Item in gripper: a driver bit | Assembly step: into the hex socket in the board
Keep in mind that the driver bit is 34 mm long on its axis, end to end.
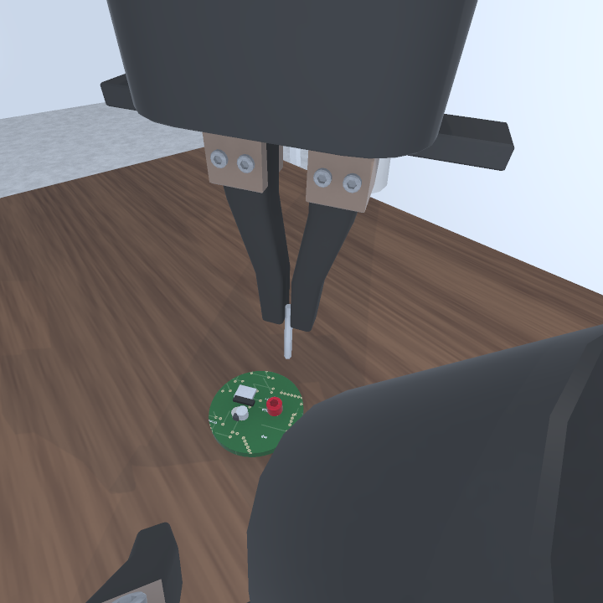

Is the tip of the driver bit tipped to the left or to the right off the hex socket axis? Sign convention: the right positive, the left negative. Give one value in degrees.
-3
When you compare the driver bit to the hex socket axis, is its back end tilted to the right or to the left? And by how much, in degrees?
right, 3°
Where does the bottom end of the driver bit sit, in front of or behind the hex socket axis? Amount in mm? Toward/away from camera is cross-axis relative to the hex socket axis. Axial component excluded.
behind, 16.3 mm
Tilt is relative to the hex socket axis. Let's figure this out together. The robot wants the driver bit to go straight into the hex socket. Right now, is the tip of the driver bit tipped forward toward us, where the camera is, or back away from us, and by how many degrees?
Back away from us, 5 degrees.
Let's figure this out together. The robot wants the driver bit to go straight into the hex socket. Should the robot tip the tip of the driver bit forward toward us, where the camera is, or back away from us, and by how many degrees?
Forward toward us, 5 degrees.
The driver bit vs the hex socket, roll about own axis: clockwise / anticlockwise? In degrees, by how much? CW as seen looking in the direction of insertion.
Can't tell exactly from this view: somewhere between 6° anticlockwise and 43° anticlockwise. A closer look or another angle would help.
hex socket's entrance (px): [274, 402]
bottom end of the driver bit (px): [287, 356]
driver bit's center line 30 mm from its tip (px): [288, 312]
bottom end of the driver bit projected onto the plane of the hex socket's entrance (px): [288, 372]
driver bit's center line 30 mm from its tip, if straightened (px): [284, 308]
